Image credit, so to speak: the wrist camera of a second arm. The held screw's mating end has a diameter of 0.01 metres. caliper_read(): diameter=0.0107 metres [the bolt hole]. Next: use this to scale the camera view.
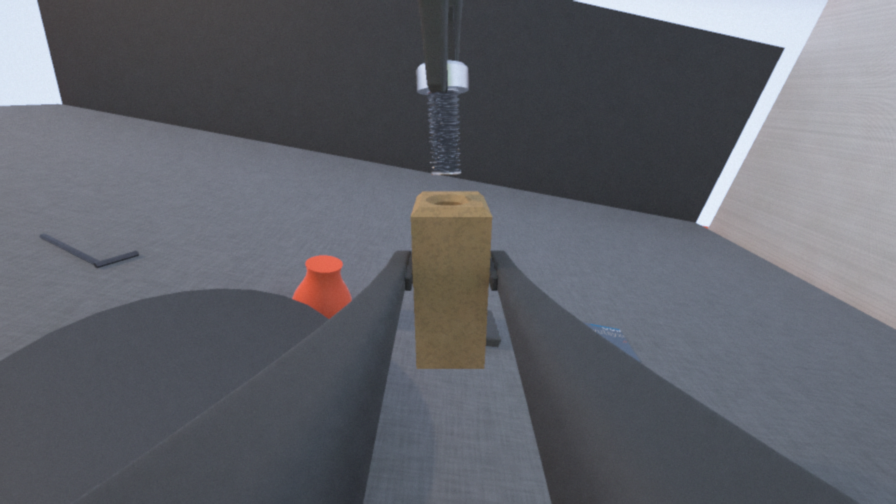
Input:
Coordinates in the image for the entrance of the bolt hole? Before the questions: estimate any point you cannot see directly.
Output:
(448, 199)
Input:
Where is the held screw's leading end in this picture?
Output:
(445, 174)
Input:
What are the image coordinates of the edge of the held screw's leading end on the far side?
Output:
(446, 173)
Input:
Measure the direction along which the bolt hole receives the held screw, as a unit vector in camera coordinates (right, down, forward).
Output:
[0.00, 0.93, 0.37]
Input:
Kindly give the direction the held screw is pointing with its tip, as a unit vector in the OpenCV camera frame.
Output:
[0.04, 0.97, 0.25]
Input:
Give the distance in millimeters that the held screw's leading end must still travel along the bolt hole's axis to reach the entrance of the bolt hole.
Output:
7.7 mm
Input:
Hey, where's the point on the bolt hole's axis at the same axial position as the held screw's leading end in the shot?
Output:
(448, 175)
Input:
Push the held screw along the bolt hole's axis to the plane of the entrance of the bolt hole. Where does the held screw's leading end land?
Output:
(445, 197)
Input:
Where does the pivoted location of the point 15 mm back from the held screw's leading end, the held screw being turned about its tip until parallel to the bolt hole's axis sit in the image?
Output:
(446, 124)
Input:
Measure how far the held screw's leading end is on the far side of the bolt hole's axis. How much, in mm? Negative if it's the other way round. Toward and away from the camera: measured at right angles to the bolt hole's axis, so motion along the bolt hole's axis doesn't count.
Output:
2.3
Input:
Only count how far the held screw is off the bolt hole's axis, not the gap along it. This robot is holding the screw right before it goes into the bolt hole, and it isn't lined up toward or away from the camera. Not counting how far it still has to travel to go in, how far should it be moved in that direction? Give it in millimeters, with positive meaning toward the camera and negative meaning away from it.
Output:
+2.3 mm
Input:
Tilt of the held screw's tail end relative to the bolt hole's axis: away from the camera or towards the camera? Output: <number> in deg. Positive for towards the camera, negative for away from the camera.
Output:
-7
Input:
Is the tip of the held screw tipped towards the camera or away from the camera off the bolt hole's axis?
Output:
towards
